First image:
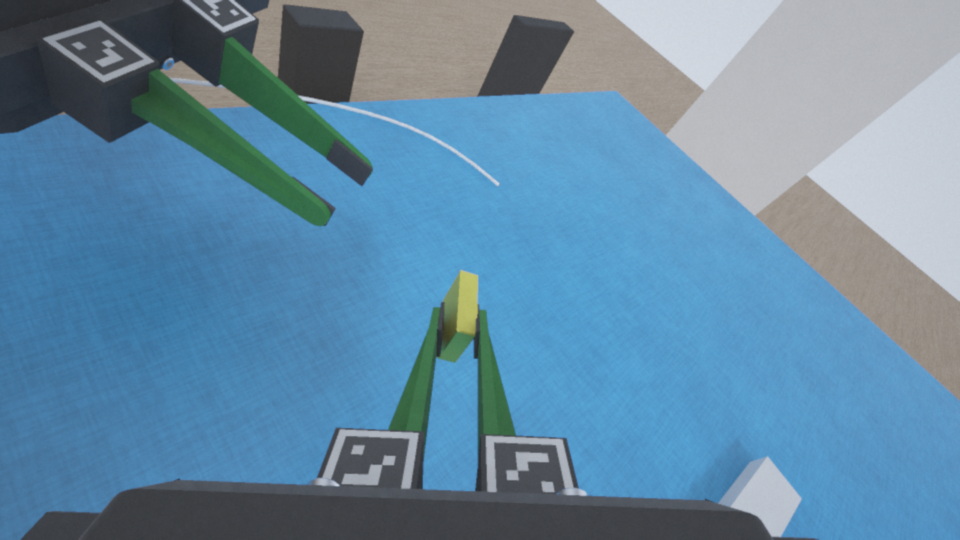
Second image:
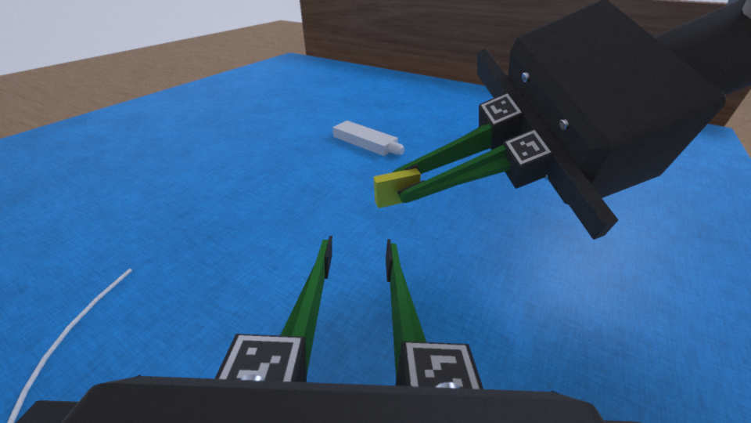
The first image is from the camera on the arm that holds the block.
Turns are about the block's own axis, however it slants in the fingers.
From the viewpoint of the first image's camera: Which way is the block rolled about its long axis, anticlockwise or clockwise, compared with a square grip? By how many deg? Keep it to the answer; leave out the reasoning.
20° clockwise

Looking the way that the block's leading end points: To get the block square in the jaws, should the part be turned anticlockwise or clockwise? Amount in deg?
20° anticlockwise

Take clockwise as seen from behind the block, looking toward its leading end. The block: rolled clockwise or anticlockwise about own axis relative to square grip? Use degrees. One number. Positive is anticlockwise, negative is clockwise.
-20
